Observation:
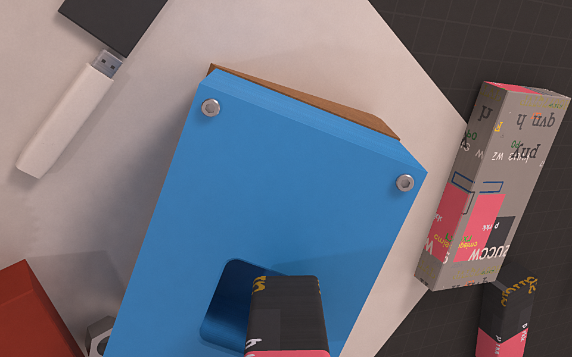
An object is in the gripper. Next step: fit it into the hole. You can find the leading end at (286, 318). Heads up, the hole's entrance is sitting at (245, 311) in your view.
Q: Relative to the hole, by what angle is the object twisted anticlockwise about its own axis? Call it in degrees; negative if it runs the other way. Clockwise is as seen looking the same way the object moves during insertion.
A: 23
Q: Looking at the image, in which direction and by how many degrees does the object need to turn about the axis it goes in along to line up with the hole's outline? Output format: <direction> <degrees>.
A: clockwise 23
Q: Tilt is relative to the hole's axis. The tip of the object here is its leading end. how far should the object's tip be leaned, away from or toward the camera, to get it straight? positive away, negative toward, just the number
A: -4°
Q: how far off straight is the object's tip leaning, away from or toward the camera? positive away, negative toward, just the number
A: +4°
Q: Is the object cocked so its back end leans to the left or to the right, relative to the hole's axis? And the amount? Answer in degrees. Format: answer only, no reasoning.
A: Left, 1°
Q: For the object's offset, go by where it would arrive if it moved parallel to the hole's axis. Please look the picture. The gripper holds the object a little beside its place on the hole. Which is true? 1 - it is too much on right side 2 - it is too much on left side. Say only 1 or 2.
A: 1
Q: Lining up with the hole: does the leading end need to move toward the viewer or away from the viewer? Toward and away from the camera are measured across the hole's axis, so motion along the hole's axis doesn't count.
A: Away
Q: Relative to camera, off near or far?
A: Near
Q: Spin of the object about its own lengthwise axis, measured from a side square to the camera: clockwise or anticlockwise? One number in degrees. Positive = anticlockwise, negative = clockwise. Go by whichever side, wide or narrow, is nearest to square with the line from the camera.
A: 0
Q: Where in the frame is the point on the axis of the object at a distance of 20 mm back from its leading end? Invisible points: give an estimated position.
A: (287, 351)
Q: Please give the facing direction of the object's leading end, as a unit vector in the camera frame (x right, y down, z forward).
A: [0.00, -0.21, 0.98]
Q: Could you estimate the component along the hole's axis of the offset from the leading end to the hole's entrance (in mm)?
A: 9.3 mm
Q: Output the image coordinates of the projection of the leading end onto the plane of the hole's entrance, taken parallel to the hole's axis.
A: (286, 304)
